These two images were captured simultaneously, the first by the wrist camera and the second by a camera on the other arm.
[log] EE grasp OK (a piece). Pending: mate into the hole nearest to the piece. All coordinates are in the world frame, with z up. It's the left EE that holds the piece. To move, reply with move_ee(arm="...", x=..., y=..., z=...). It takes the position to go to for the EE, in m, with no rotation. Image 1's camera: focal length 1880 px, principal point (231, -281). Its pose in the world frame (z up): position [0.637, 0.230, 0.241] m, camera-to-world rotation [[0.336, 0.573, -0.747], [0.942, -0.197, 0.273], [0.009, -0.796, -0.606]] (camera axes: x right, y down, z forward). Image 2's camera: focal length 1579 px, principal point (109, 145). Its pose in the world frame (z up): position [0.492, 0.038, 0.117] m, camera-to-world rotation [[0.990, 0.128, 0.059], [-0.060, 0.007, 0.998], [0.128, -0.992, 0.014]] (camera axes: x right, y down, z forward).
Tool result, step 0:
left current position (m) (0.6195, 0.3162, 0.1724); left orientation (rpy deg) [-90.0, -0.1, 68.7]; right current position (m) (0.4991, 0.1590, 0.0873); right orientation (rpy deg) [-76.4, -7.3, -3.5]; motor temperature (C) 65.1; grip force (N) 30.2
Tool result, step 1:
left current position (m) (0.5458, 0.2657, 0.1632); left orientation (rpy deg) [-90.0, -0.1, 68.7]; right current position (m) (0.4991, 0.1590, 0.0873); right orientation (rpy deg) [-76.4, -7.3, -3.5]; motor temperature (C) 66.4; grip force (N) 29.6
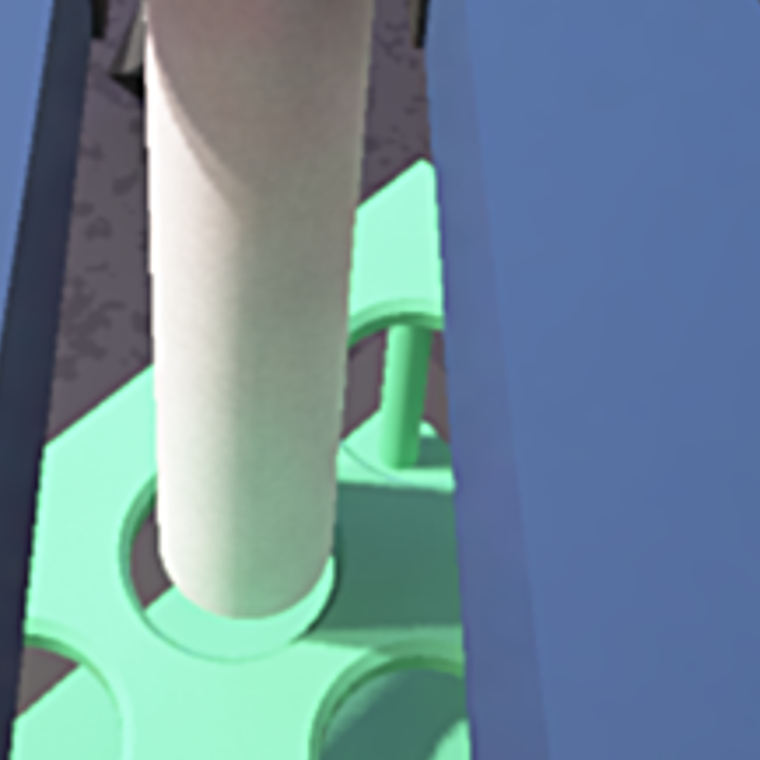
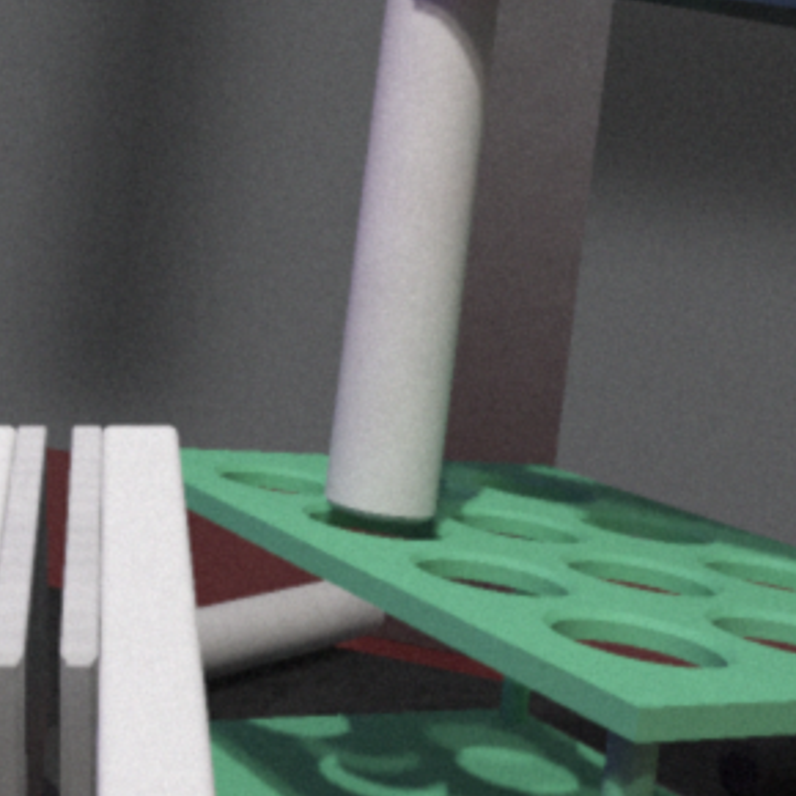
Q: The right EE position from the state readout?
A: (0.4991, 0.1590, 0.0873)
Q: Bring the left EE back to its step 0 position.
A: move_ee(arm="left", x=0.6195, y=0.3162, z=0.1724)
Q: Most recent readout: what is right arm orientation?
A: [-76.4, -7.3, -3.5]
